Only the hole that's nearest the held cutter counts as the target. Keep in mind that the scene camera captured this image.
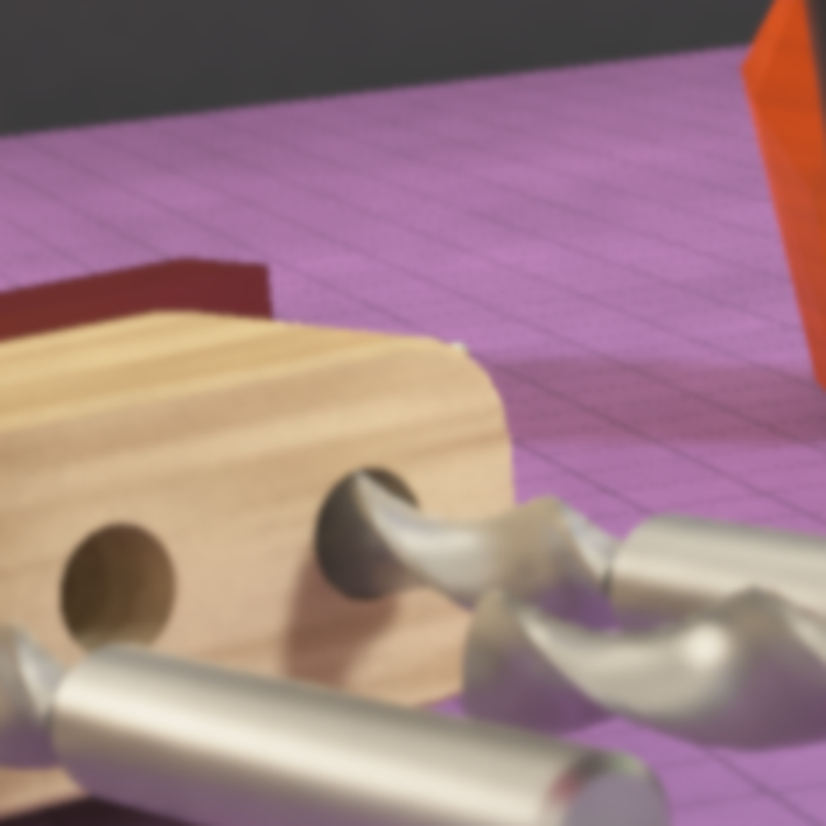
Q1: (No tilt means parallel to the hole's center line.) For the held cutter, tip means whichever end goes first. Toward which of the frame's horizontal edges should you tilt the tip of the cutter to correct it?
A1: Toward the top edge

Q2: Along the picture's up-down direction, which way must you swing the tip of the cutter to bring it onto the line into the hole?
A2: Upward

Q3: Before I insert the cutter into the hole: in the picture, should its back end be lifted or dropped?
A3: Dropped
